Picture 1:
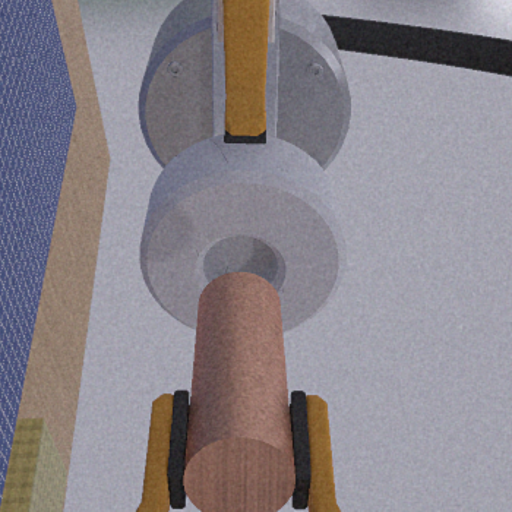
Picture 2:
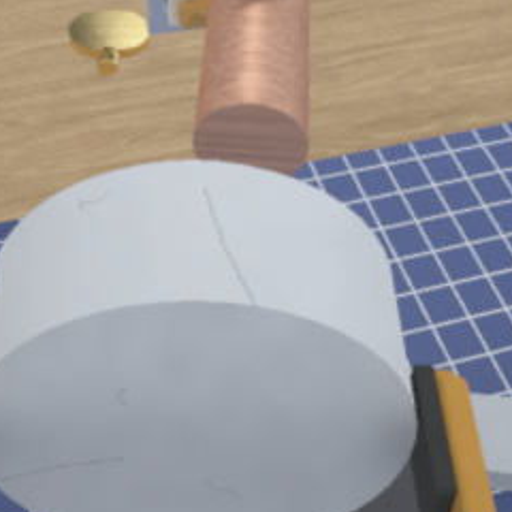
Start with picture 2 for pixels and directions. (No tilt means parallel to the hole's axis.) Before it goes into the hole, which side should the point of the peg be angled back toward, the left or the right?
It should be angled back toward the right.
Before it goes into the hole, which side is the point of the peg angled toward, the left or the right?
It's angled toward the left.
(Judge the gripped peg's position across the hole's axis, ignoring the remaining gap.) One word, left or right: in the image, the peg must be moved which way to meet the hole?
left
